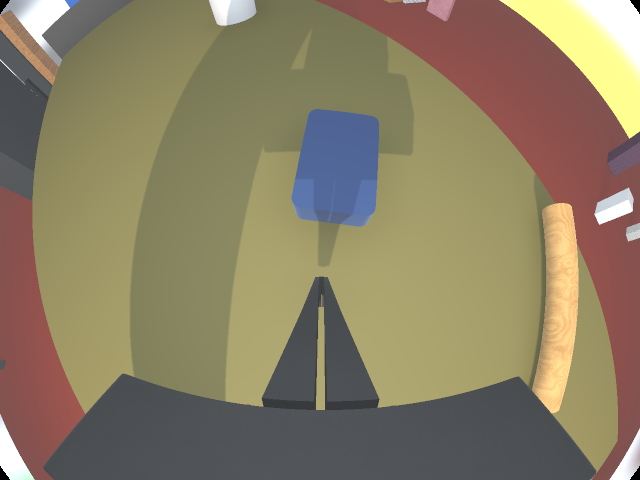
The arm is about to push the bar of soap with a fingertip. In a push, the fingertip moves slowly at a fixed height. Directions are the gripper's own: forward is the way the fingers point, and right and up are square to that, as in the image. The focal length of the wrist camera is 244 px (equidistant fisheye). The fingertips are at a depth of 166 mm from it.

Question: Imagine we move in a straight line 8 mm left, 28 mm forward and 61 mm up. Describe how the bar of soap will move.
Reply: It slides, and turns clockwise by about 10° (seen from above).
